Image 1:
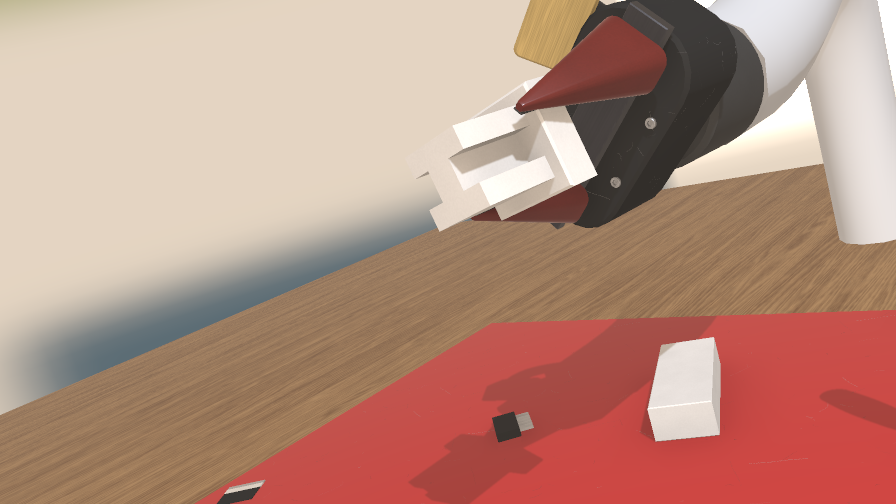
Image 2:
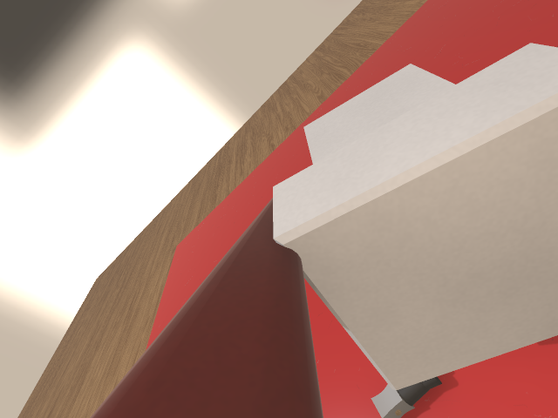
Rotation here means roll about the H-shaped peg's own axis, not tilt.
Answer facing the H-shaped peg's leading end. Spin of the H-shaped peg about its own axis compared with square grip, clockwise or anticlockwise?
Clockwise
